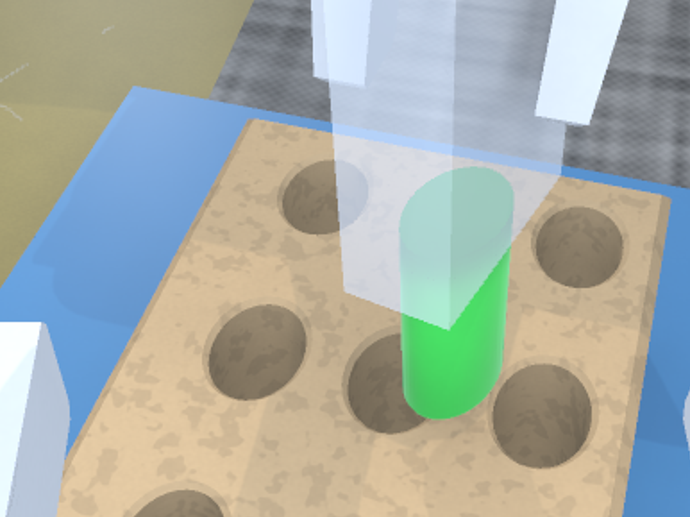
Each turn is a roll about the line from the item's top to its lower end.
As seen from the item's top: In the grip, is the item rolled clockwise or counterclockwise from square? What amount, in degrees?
15° clockwise
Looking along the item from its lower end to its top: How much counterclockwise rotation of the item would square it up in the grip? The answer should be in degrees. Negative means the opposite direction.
-15
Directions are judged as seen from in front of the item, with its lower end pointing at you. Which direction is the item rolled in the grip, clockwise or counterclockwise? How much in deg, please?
15° counterclockwise
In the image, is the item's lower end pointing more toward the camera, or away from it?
away
